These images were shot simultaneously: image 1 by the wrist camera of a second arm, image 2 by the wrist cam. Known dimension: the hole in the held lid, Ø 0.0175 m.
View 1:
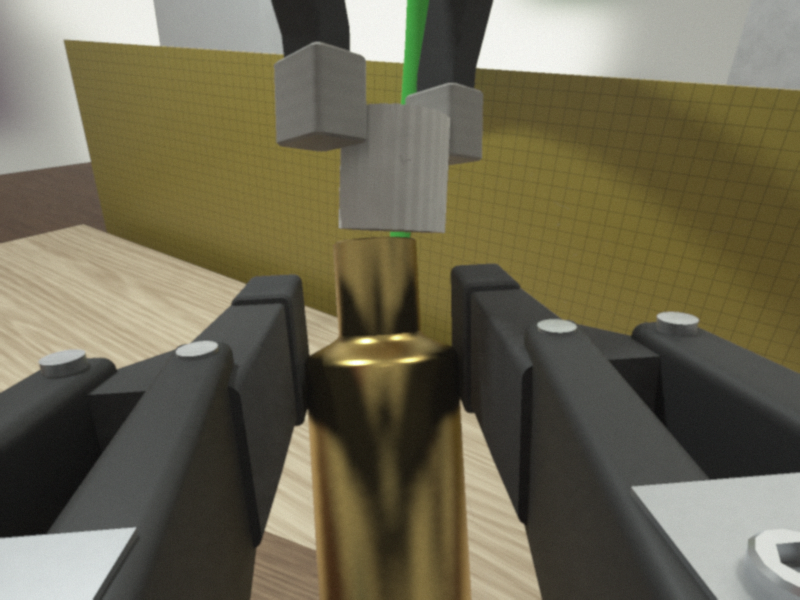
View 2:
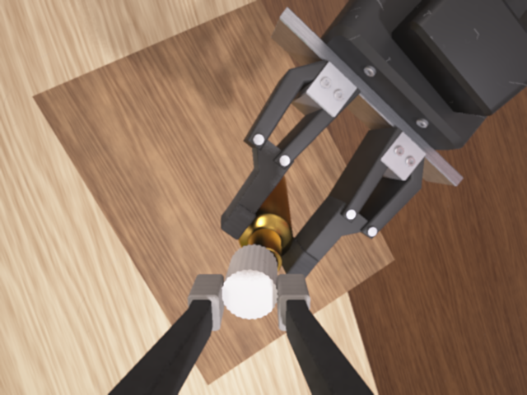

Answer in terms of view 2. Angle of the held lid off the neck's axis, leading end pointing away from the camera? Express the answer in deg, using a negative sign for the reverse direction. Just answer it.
8
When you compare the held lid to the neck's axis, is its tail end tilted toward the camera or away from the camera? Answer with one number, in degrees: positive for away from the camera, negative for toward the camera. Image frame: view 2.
-8
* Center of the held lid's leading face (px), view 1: (391, 230)
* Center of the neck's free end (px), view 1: (374, 241)
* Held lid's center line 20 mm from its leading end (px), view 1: (395, 129)
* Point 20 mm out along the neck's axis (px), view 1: (368, 140)
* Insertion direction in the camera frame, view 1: [0.06, 1.00, 0.01]
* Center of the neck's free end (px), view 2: (264, 263)
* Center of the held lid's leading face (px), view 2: (253, 266)
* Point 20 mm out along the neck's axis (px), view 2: (262, 293)
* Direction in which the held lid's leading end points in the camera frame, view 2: [0.04, -0.26, 0.97]
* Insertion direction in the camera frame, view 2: [0.03, -0.39, 0.92]
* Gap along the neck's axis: 2 mm
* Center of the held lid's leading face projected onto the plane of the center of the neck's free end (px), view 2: (254, 263)
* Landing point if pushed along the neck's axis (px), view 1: (392, 242)
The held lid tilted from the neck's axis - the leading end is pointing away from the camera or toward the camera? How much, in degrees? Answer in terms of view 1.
Away, 6°
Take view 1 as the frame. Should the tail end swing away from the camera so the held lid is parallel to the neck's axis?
Yes
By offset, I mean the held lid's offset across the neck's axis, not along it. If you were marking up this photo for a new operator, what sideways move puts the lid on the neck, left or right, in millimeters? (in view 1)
Left, 4 mm
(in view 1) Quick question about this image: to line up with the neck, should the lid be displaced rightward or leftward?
It should be displaced leftward.
